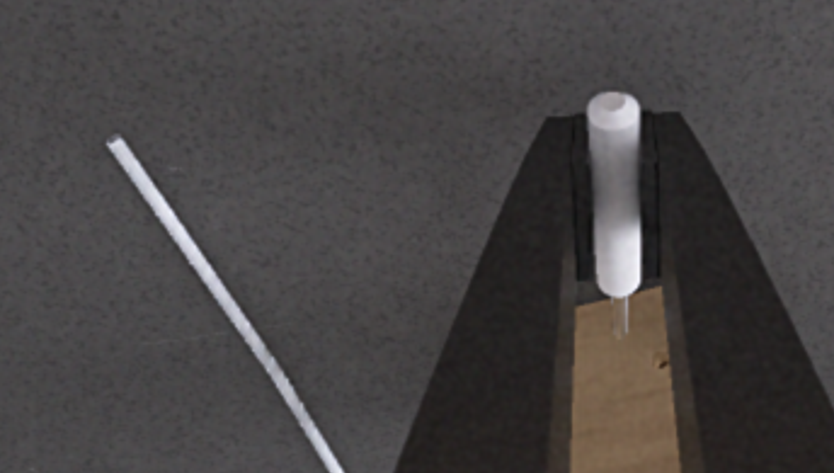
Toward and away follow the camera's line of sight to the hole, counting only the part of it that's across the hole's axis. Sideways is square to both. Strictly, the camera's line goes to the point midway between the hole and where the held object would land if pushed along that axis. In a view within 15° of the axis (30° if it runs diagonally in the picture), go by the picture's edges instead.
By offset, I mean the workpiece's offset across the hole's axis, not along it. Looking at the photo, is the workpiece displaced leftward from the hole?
Yes
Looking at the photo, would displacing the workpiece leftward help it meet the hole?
No
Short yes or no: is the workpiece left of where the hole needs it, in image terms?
Yes
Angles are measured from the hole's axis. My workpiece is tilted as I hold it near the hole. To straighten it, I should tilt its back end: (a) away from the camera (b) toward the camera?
a
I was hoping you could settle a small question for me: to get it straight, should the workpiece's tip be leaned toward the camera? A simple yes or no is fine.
Yes
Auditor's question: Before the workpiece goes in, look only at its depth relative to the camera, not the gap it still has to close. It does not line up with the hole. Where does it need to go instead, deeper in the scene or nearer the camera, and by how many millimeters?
Nearer the camera, 5.9 mm
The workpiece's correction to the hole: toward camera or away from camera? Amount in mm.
Toward camera, 5.9 mm.
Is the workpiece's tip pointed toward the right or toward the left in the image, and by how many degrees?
Toward the left, 14°
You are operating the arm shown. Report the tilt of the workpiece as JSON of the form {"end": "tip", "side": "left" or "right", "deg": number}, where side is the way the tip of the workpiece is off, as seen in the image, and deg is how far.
{"end": "tip", "side": "left", "deg": 14}
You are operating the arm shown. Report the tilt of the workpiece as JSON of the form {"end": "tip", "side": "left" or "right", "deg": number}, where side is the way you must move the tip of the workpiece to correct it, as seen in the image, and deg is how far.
{"end": "tip", "side": "right", "deg": 14}
